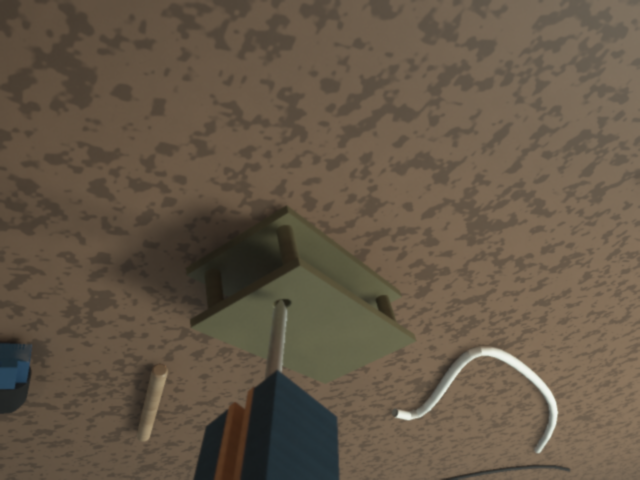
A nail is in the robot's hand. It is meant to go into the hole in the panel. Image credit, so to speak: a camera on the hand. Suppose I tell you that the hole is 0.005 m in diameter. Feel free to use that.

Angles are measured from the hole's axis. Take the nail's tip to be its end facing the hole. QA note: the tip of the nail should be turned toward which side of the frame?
Left
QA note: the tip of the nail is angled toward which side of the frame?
Right
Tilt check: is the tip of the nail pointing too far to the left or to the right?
right
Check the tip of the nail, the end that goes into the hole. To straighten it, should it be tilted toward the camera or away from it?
Toward the camera
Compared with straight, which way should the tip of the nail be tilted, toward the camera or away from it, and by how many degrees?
Toward the camera, 27°
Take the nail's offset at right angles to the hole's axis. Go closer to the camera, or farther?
Farther.
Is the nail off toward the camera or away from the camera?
toward the camera
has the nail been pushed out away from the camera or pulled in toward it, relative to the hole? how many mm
pulled in toward the camera, 4.2 mm
